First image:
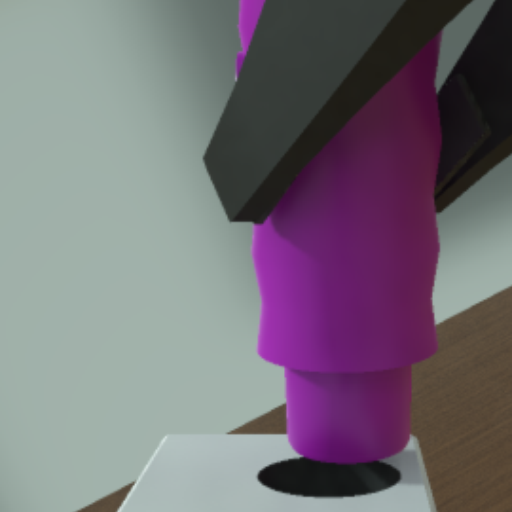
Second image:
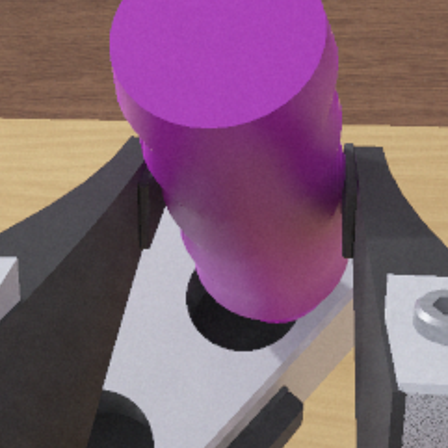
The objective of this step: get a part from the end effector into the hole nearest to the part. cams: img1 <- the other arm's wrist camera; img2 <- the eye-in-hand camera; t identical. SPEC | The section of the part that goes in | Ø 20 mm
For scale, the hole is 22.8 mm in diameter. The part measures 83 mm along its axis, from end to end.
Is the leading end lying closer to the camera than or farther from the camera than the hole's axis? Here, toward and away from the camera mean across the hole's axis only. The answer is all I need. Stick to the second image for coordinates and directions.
farther

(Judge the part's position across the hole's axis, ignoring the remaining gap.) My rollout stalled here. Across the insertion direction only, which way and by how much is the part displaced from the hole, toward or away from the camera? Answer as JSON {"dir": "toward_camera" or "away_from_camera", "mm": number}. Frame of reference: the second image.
{"dir": "away_from_camera", "mm": 2.3}

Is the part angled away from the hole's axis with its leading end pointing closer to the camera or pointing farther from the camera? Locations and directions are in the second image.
farther

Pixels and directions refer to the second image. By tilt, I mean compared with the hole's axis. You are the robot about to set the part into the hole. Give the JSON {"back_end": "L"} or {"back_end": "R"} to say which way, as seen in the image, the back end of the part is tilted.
{"back_end": "L"}

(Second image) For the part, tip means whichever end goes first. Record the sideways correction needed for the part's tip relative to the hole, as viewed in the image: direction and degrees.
Left, 5°
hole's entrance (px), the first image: (329, 475)
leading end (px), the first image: (349, 441)
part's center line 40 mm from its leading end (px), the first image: (344, 184)
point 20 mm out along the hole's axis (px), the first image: (328, 348)
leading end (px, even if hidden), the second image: (279, 274)
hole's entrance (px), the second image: (244, 295)
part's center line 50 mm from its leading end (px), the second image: (249, 158)
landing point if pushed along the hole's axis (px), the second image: (279, 281)
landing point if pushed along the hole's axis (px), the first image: (349, 463)

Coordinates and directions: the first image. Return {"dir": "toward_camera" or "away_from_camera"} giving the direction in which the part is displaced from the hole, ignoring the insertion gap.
{"dir": "away_from_camera"}

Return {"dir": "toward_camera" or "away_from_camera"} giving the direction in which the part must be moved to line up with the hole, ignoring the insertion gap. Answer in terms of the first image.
{"dir": "toward_camera"}

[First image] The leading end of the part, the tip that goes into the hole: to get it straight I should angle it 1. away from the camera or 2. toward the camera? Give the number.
2

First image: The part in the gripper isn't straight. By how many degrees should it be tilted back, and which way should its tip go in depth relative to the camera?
5°, tip toward the camera

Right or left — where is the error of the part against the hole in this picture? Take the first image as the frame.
Right

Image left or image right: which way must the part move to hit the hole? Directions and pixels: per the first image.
Image left
